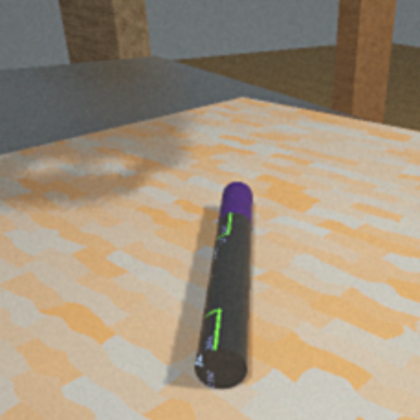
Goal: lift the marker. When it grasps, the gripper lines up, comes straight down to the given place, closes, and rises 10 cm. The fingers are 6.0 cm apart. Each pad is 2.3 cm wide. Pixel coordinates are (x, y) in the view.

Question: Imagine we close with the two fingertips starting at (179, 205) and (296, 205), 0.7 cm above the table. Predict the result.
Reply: It's held firmly, and lifts cleanly.
